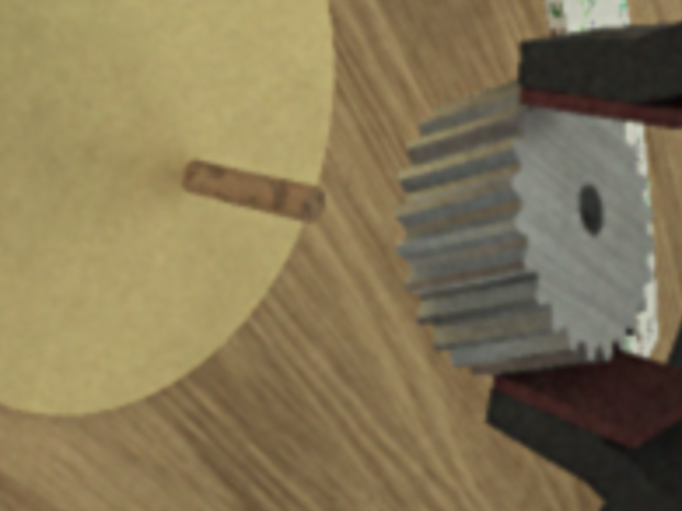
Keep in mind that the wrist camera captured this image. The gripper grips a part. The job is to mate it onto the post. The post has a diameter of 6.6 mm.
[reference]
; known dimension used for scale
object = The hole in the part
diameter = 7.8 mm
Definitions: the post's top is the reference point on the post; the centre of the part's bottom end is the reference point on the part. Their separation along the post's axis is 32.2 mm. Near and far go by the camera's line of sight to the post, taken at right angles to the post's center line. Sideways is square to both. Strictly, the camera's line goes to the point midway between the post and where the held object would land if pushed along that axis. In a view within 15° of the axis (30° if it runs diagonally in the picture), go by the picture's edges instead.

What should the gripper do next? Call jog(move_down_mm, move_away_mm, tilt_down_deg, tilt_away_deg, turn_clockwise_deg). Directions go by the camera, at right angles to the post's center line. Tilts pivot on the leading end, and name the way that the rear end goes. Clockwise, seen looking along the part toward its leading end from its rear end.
jog(0.5, -1.3, 19, 9, 0)
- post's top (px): (313, 204)
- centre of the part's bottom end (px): (481, 236)
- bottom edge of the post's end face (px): (309, 223)
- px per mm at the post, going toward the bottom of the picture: 5.8
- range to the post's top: 18.4 cm
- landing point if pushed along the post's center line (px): (318, 202)
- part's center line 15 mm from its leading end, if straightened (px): (567, 252)
